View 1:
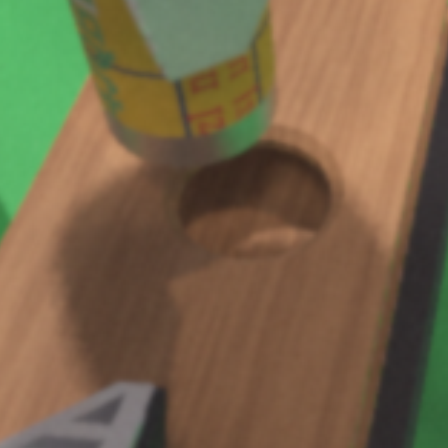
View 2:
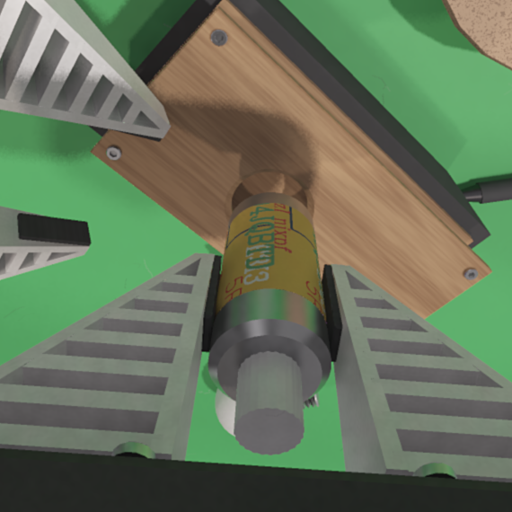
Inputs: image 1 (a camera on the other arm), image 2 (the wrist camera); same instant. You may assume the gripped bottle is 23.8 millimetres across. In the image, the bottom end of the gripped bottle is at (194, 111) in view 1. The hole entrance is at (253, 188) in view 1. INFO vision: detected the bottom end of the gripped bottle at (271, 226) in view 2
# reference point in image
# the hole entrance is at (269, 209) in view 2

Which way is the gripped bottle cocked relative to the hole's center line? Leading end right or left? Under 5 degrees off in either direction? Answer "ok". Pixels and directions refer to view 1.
ok
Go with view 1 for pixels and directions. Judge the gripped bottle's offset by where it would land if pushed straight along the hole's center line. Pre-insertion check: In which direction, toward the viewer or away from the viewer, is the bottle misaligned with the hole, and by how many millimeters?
Toward the viewer, 1.9 mm
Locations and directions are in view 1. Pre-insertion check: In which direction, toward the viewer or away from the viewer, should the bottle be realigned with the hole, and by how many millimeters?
Away from the viewer, 1.9 mm
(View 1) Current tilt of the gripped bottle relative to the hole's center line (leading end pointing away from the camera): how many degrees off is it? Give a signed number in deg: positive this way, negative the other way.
0
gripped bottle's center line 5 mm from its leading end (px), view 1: (189, 86)
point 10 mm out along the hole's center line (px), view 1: (247, 146)
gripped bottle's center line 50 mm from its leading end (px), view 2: (269, 367)
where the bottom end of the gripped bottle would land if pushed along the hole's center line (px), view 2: (271, 190)
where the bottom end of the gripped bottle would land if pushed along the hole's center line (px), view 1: (213, 204)
